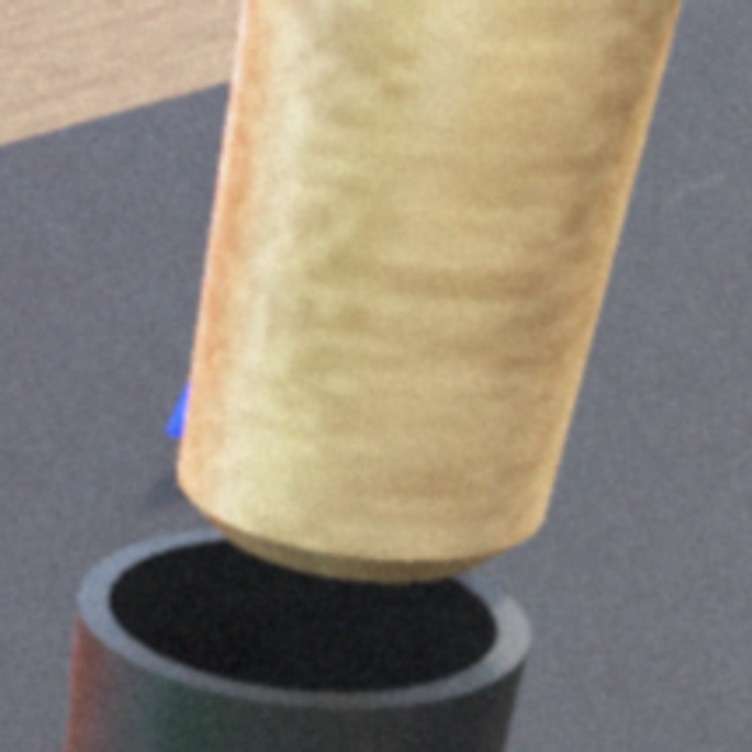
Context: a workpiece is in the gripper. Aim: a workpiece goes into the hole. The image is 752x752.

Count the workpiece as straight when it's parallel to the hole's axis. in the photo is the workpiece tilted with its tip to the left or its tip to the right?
left
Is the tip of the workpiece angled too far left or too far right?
Too far left
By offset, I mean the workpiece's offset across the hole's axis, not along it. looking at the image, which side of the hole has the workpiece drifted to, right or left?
right
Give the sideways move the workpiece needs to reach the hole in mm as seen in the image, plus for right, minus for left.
-1.9 mm
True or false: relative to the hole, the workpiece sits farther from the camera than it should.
True
